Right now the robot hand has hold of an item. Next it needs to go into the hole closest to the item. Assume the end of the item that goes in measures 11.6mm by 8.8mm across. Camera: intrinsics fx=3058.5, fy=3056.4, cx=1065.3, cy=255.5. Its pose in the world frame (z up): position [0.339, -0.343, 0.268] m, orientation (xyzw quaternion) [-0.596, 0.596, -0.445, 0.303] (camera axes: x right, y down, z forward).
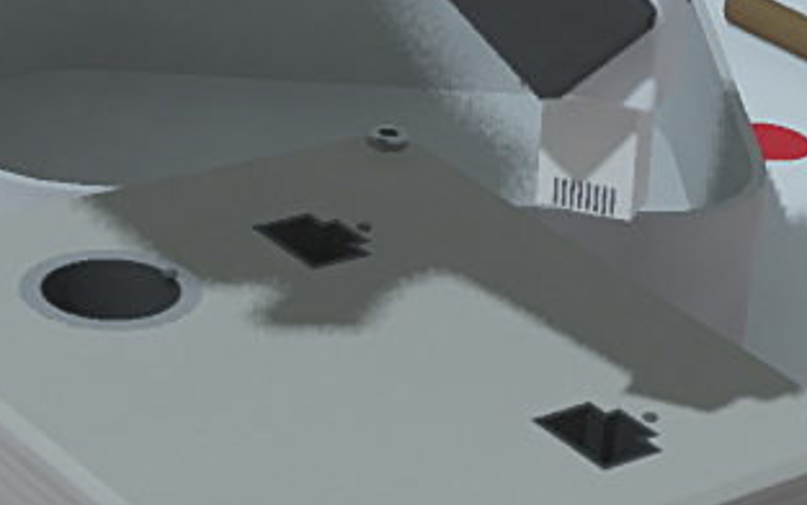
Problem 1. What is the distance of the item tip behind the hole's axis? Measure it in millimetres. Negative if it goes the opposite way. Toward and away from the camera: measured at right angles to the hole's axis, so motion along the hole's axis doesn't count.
-1.1

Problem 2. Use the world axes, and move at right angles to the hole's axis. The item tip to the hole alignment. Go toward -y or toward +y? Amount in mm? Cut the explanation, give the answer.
-y, 3.9 mm
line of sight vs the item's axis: 66°

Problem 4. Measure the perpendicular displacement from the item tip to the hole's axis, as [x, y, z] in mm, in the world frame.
[1.0, -3.9, 0.0]

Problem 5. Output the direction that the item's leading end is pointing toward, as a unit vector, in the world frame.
[-0.02, -0.04, -1.00]
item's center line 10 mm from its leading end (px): (597, 126)
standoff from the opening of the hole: 32.2 mm

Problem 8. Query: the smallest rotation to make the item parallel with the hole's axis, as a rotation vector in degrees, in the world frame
[2, -1, 0]

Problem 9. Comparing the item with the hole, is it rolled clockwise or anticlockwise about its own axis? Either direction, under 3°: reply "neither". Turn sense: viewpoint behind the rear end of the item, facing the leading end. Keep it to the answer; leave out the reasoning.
anticlockwise

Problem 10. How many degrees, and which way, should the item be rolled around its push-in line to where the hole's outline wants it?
32° clockwise.
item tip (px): (591, 203)
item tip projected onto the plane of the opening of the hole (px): (564, 436)
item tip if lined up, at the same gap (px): (624, 203)
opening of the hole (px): (596, 435)

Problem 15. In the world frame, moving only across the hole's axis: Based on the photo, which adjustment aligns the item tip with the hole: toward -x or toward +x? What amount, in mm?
+x, 1.0 mm

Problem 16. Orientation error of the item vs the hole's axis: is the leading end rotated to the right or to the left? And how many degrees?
right, 2°

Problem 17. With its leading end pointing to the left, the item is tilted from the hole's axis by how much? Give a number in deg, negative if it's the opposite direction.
-2
